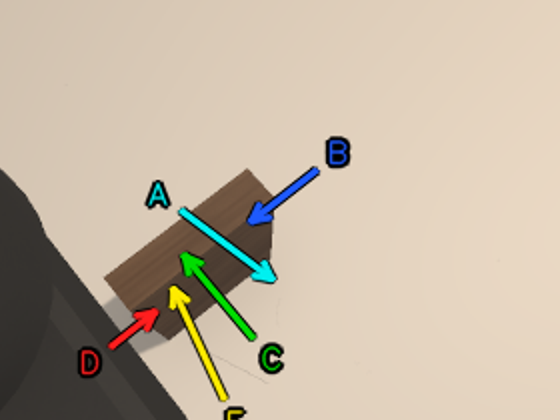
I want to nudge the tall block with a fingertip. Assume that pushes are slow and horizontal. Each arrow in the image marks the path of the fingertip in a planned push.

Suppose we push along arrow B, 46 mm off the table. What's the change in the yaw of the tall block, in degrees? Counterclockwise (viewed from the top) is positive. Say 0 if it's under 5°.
0

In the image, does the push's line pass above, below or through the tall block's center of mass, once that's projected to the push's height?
Through it

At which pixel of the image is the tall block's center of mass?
(202, 266)

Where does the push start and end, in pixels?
From (315, 171) to (251, 221)
